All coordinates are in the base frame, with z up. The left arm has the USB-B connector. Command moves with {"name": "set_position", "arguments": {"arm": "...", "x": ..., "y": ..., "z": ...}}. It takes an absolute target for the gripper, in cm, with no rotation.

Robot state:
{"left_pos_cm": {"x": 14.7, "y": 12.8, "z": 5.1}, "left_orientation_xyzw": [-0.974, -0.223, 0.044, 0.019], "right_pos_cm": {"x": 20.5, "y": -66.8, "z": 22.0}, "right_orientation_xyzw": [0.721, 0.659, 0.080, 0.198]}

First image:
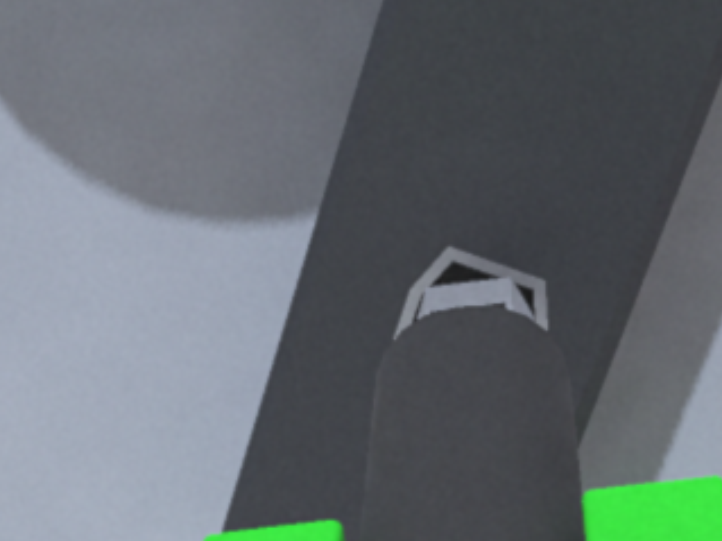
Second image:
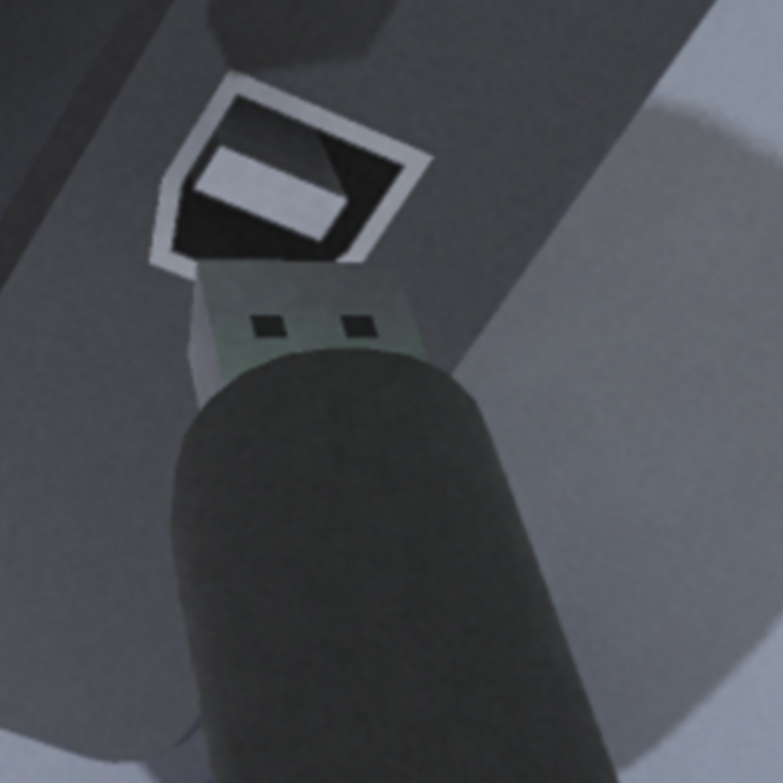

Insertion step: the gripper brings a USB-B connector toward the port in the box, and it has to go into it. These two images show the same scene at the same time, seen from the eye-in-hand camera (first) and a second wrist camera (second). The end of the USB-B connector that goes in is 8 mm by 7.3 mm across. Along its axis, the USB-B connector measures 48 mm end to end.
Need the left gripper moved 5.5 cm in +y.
{"name": "set_position", "arguments": {"arm": "left", "x": 14.7, "y": 18.3, "z": 5.1}}
